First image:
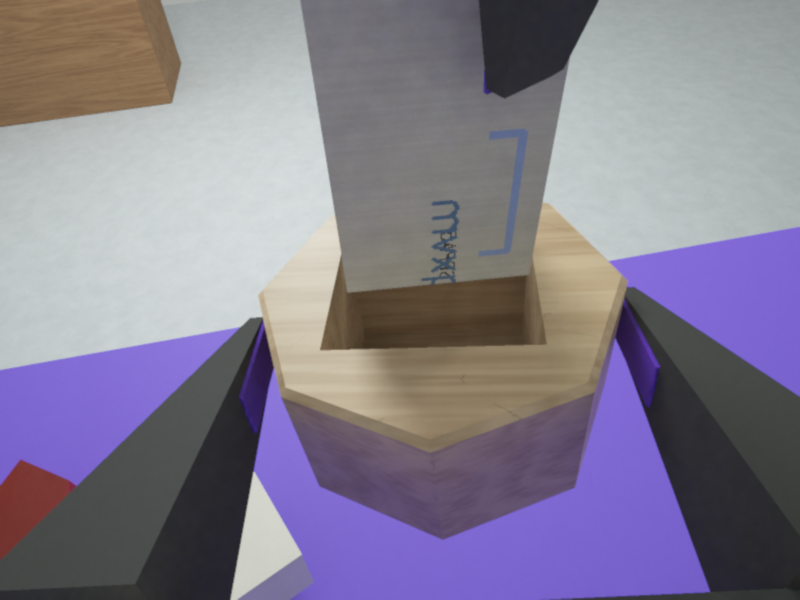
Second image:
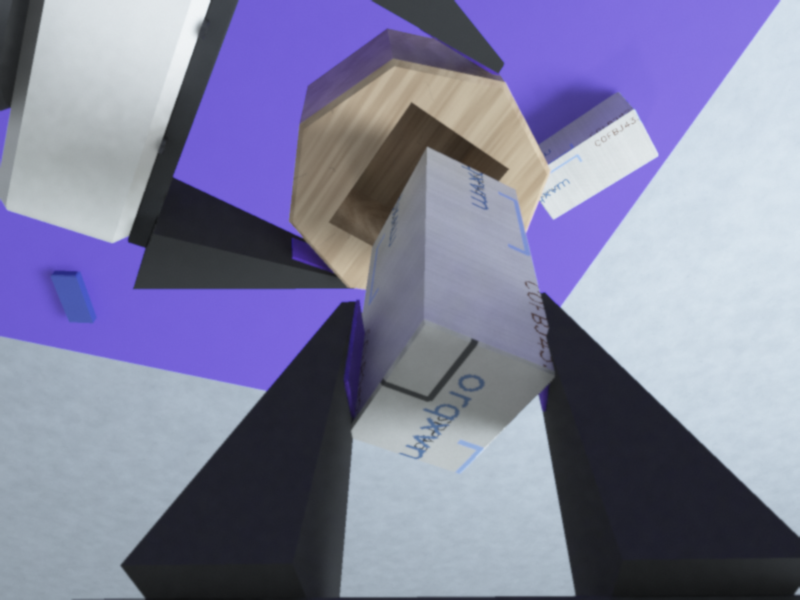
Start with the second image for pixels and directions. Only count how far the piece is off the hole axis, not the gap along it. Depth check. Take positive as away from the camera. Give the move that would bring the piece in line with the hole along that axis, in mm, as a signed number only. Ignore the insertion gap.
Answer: -6

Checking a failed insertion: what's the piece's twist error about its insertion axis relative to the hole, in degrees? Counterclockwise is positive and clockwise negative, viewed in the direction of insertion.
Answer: 9°

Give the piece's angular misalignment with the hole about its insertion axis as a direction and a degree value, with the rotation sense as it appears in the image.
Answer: anticlockwise 9 deg

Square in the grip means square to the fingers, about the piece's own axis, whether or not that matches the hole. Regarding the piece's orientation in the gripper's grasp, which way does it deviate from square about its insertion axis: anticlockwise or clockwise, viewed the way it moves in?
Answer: Clockwise

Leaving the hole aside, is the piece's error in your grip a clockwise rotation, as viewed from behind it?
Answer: Yes

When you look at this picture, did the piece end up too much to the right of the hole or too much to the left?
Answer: right

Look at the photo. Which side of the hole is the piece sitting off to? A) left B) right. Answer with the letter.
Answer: B

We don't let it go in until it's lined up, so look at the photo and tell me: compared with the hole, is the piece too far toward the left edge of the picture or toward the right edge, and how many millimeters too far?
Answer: Toward the right edge, 6 mm

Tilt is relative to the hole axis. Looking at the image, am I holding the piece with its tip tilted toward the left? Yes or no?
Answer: No

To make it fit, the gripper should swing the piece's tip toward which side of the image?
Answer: Left
